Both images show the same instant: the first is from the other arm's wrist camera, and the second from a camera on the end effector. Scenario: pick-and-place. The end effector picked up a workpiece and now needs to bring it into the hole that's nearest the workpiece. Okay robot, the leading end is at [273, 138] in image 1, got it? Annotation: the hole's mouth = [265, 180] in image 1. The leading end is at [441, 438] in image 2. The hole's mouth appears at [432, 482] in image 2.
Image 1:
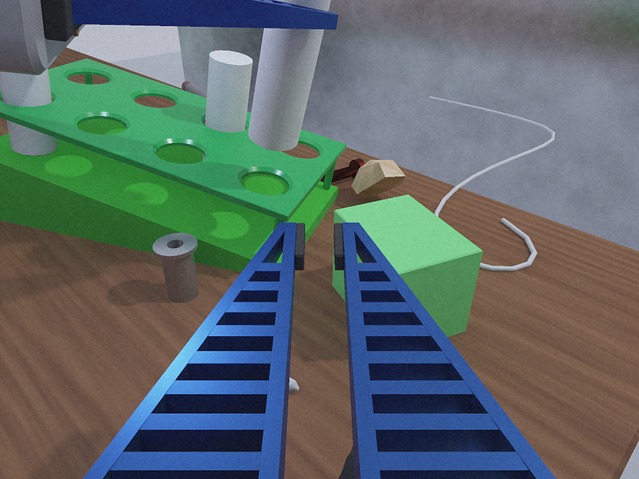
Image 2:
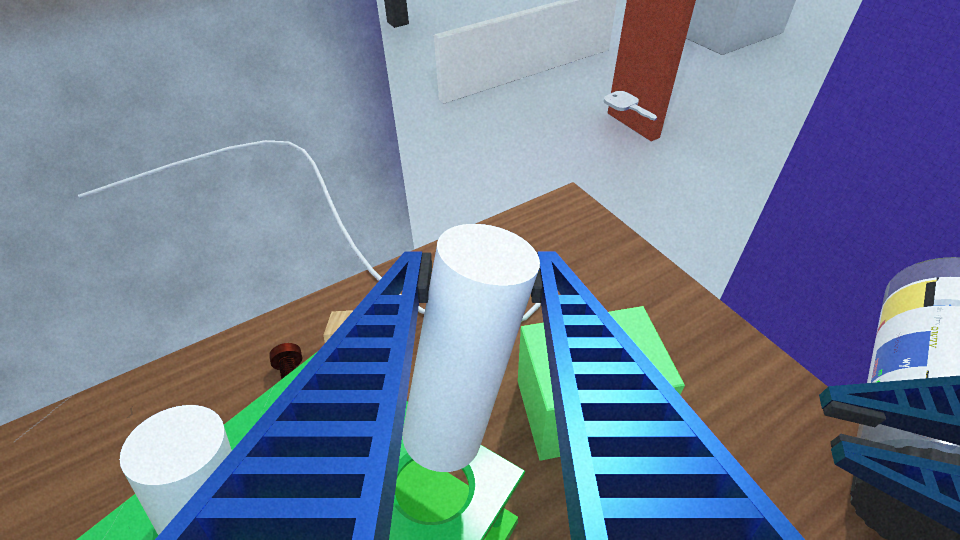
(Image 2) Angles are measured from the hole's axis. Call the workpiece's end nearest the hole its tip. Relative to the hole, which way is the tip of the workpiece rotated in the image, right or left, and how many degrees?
Left, 6 degrees
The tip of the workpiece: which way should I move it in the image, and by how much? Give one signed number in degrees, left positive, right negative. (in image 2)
-6°
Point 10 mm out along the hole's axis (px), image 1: [268, 163]
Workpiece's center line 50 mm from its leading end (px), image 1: [291, 40]
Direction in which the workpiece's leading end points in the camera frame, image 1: [-0.23, 0.72, 0.65]
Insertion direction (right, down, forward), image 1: [-0.19, 0.80, 0.57]
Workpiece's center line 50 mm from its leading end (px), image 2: [470, 324]
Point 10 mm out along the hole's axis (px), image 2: [433, 466]
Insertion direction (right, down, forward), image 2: [-0.09, 0.80, 0.60]
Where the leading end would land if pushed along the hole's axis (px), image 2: [438, 482]
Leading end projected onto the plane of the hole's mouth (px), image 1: [266, 182]
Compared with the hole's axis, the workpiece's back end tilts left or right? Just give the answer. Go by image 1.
Right
